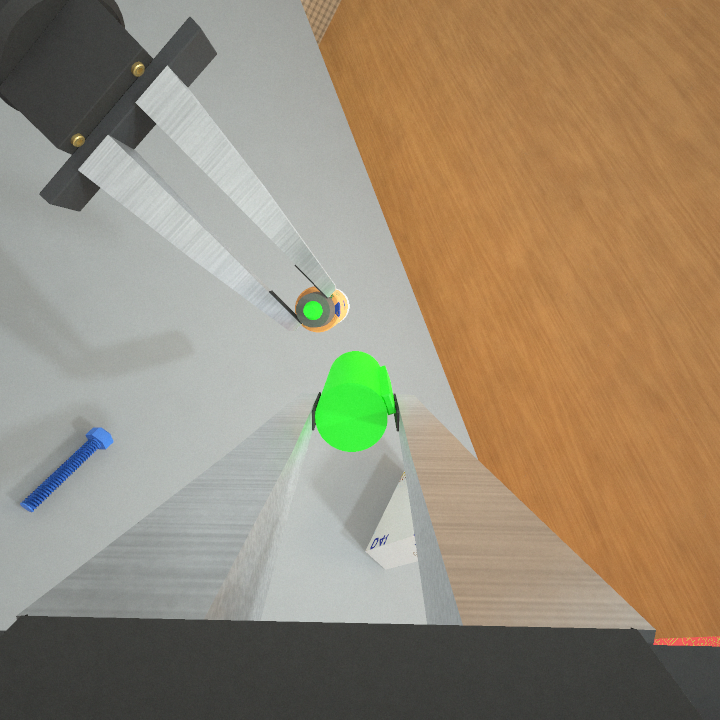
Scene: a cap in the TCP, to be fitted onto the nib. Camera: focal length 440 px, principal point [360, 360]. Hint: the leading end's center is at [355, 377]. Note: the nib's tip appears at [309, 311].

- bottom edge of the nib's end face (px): [309, 317]
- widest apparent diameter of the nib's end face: 12 px
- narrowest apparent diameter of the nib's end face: 12 px
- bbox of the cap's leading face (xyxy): [329, 351, 382, 402]
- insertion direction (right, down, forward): [0.04, -0.15, 0.99]
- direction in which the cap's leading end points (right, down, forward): [0.02, -0.21, 0.98]

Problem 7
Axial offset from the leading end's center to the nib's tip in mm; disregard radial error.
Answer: Unclear from nearly end-on: about 0 to 12 mm. A look from the side would settle it.
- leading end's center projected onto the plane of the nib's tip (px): [356, 375]

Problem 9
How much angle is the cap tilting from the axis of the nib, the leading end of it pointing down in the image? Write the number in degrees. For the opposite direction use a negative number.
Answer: -4

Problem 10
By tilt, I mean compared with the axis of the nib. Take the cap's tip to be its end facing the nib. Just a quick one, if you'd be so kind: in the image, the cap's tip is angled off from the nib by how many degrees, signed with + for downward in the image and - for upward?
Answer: -4°

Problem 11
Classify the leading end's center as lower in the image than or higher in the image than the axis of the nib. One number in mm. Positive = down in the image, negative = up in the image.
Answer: 25.1

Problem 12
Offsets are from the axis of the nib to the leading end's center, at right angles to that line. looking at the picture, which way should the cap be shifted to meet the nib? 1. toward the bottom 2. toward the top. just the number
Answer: 2

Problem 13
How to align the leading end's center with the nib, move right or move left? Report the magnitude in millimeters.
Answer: 17.9 mm left
